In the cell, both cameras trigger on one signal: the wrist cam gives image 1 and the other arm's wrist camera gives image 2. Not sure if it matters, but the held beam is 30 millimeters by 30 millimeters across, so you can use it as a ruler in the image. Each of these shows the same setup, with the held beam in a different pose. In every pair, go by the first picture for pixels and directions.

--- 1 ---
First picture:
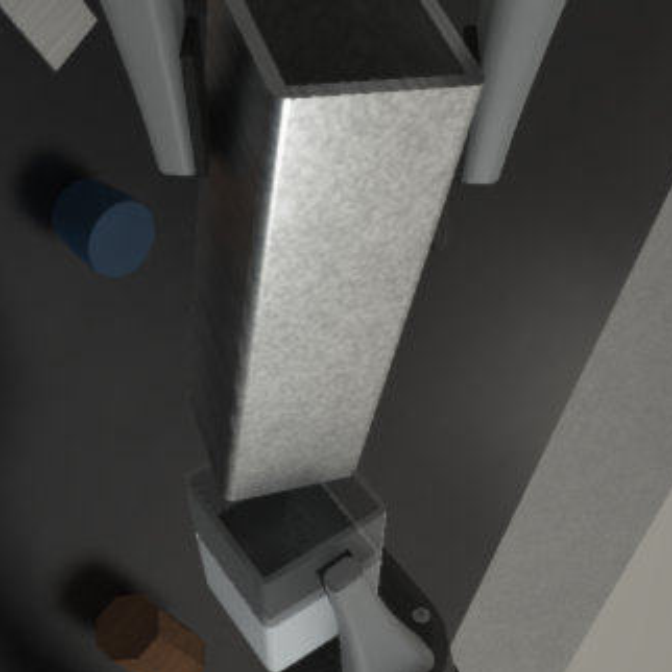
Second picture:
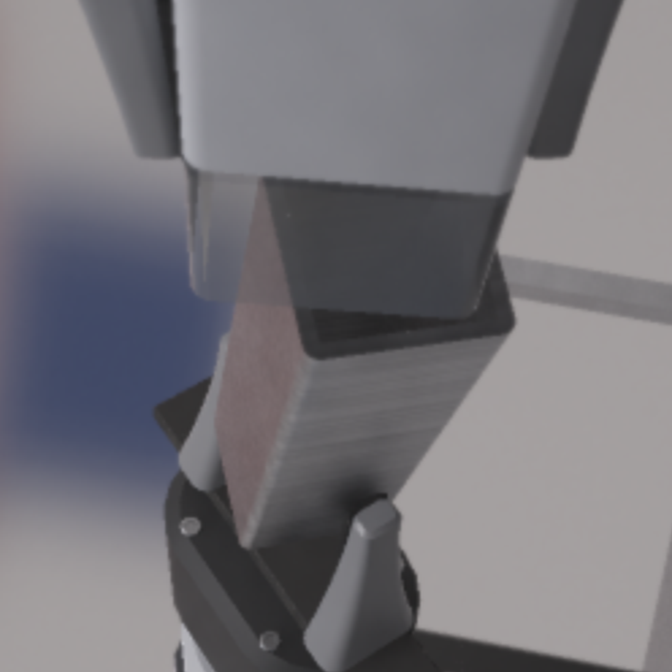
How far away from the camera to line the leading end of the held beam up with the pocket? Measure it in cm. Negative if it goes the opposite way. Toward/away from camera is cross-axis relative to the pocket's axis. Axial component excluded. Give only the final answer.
-0.79

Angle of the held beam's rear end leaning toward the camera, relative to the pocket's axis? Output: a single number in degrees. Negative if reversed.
1

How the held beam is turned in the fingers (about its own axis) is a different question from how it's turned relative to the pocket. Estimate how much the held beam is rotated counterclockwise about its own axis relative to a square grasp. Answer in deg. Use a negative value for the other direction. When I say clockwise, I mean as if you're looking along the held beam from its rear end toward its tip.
21

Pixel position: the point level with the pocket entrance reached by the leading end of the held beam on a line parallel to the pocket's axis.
(274, 464)

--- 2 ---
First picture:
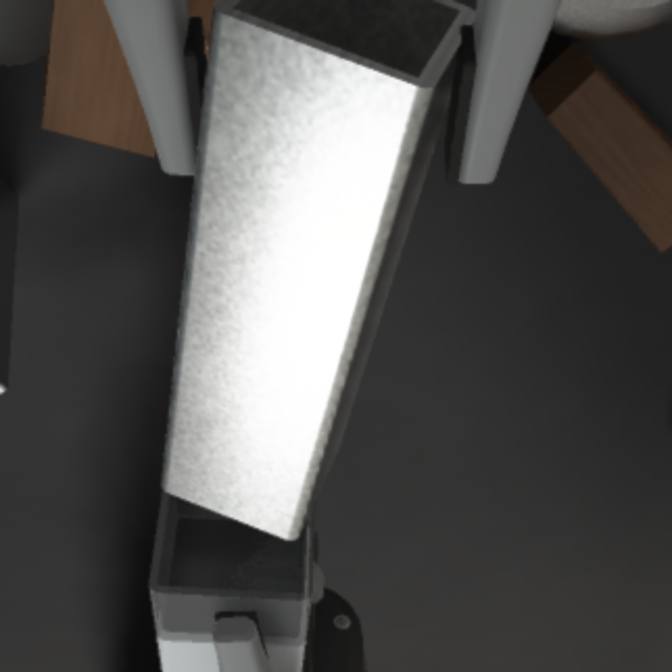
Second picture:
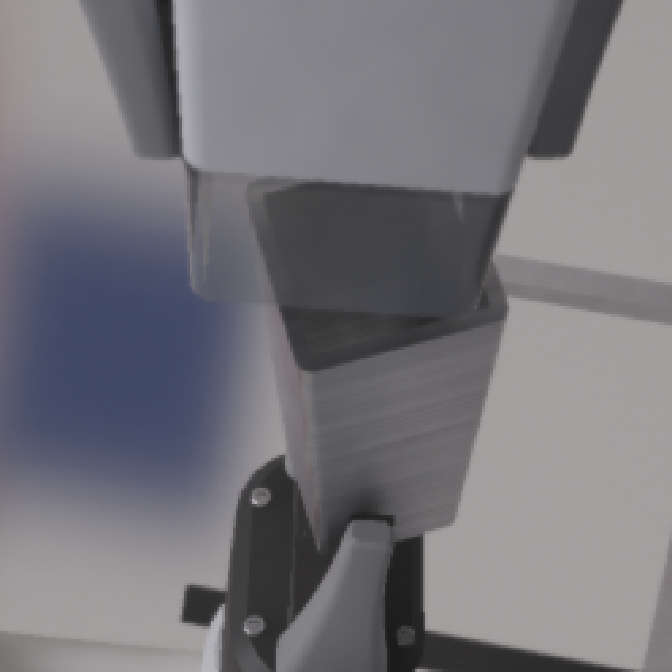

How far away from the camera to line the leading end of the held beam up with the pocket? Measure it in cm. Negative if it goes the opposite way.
-0.59

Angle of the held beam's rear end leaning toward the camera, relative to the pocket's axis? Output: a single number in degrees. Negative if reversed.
-5

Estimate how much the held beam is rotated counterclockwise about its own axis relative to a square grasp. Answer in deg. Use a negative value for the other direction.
-17

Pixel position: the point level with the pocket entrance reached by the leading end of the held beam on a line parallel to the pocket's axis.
(252, 505)

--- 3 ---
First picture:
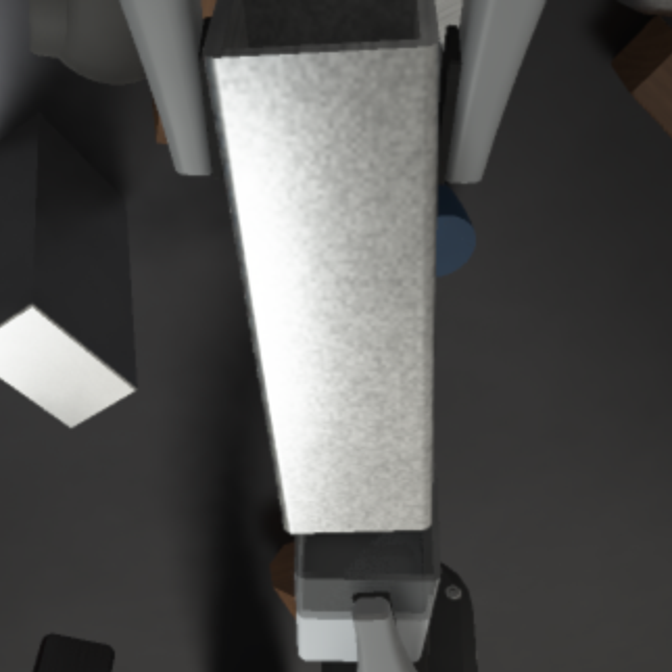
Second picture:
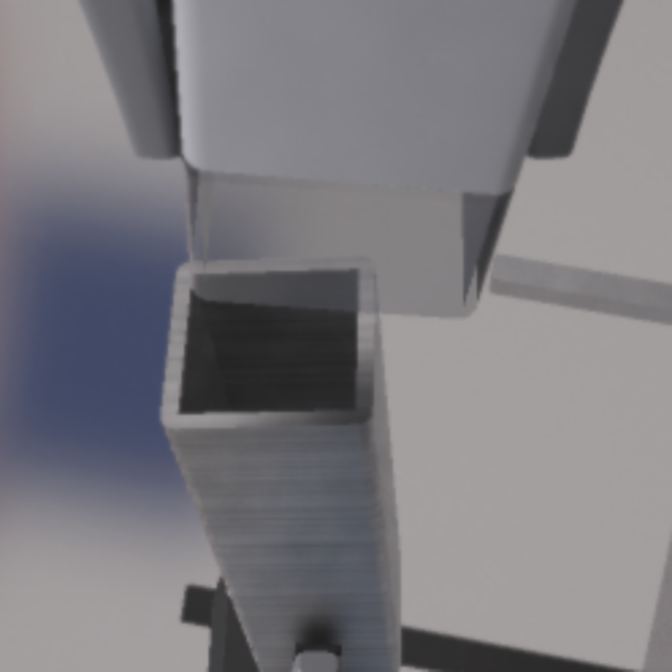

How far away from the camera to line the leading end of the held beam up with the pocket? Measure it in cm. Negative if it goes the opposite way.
0.76

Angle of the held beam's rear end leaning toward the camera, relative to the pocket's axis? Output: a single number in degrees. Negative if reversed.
-9

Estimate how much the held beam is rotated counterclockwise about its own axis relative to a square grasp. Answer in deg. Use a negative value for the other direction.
0

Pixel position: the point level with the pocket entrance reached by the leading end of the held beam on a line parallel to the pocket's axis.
(353, 543)
